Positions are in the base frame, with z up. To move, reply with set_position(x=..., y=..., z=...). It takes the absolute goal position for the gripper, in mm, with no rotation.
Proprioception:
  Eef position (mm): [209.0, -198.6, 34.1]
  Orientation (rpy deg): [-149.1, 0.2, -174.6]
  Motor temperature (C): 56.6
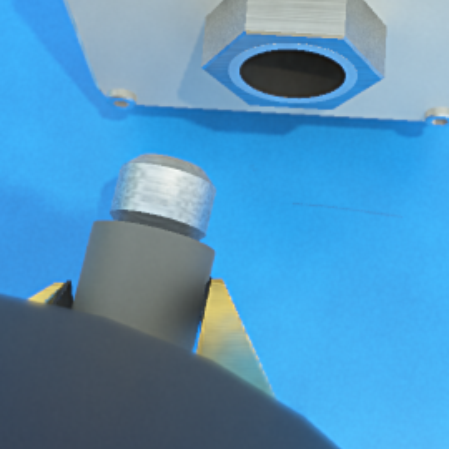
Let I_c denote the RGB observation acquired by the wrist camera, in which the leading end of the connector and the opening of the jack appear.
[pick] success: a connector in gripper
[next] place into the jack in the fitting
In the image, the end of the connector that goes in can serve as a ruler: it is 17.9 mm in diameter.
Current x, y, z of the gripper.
[209.0, -198.6, 34.1]

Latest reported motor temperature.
56.6 C
